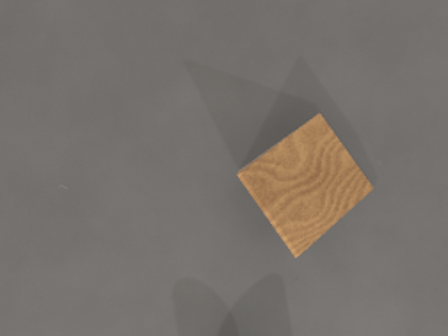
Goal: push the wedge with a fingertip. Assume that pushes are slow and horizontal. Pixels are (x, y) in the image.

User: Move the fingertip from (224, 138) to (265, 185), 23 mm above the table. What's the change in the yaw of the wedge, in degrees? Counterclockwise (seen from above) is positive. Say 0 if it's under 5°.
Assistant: 24
